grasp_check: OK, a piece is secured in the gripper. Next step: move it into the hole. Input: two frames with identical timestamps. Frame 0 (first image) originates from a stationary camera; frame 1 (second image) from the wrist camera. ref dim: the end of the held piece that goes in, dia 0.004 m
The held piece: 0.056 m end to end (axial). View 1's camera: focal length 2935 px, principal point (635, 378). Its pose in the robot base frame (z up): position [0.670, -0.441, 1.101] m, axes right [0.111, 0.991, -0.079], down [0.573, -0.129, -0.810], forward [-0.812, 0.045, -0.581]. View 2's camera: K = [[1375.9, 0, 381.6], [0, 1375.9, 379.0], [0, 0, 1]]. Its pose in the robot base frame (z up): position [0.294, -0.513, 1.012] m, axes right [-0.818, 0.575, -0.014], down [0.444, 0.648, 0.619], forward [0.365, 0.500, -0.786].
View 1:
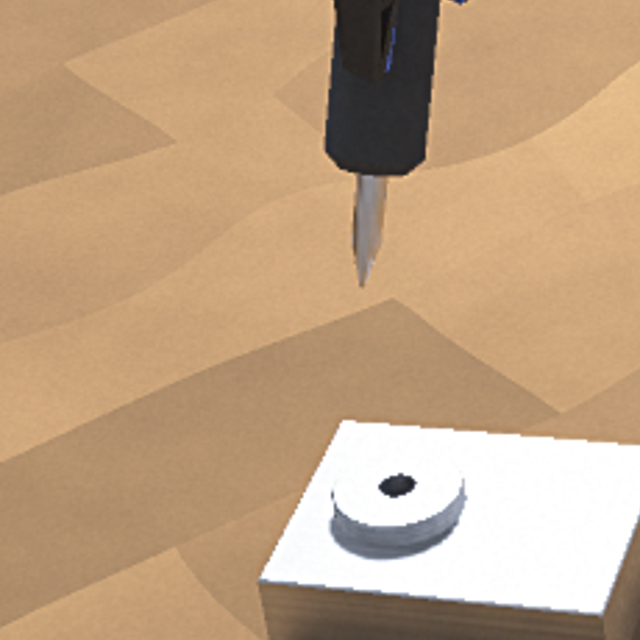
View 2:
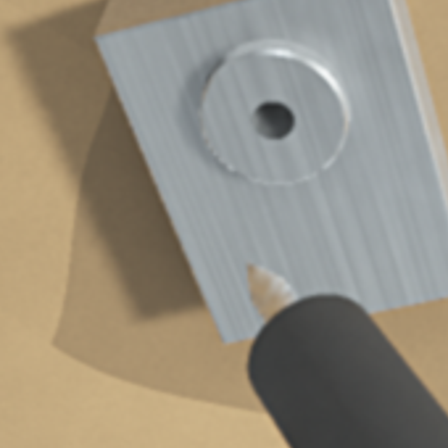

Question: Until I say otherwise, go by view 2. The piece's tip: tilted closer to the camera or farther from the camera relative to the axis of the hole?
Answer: Farther
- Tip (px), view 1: (362, 287)
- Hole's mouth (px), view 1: (397, 485)
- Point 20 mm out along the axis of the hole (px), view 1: (378, 365)
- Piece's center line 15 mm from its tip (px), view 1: (372, 173)
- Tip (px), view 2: (248, 263)
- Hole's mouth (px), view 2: (273, 120)
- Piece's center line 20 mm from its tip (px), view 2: (322, 368)
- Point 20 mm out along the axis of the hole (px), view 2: (259, 206)
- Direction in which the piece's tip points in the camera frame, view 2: [-0.41, -0.55, 0.73]
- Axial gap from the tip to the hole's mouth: 32.3 mm
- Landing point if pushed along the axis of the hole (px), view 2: (272, 116)
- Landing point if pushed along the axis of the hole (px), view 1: (393, 484)
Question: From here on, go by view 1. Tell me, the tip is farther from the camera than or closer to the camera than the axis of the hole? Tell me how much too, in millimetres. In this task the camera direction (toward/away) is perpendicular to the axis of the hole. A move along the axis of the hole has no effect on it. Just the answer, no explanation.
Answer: 0.3 mm farther
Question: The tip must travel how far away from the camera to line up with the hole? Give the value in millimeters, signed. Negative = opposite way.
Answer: -0.3
